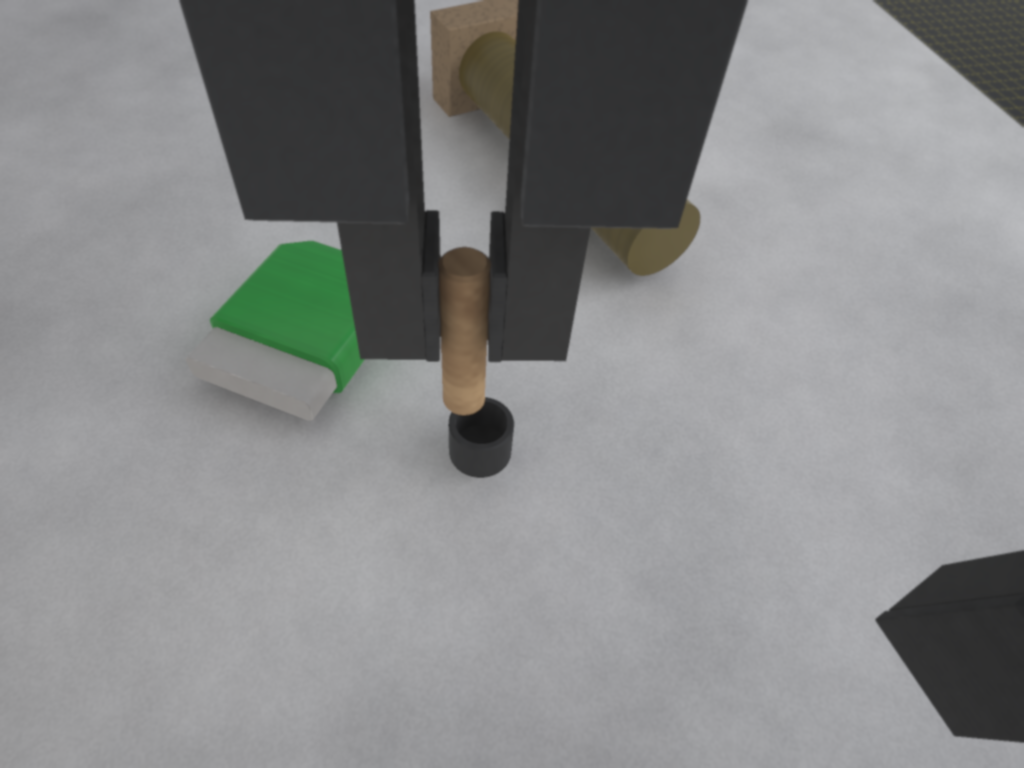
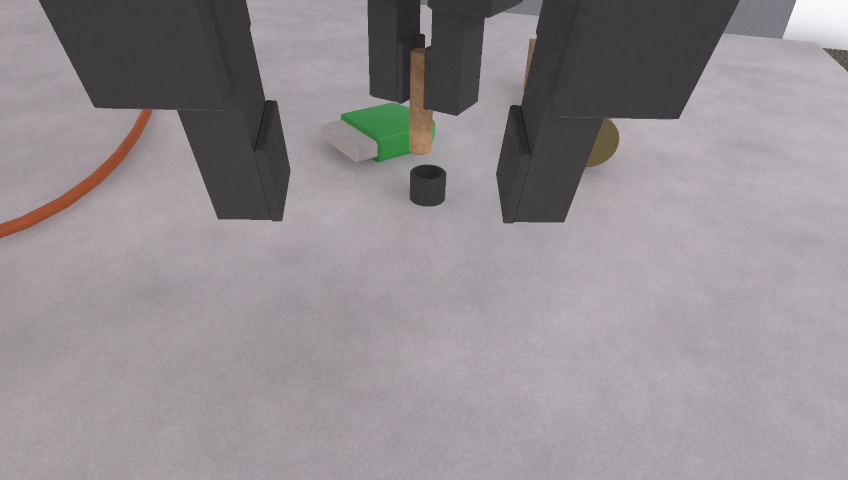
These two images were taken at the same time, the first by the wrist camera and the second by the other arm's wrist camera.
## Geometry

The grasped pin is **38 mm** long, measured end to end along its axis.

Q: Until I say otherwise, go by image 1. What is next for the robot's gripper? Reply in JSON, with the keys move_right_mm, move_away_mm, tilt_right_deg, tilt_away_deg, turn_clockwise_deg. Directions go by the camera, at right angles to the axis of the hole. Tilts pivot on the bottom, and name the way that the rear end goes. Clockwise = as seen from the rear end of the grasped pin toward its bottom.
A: {"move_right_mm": 3.9, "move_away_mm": 0.2, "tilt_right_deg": 0, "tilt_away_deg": 0, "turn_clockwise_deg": 0}
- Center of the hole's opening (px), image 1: (481, 421)
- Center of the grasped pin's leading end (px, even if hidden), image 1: (463, 399)
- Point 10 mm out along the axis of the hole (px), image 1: (482, 394)
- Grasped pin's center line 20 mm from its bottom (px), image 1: (464, 335)
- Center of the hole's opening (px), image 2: (428, 172)
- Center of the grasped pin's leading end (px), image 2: (420, 151)
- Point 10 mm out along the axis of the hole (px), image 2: (429, 148)
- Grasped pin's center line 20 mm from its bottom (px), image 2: (421, 101)
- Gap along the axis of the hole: 8.1 mm
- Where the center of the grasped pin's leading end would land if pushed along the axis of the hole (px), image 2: (419, 169)
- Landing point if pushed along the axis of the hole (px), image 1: (463, 422)
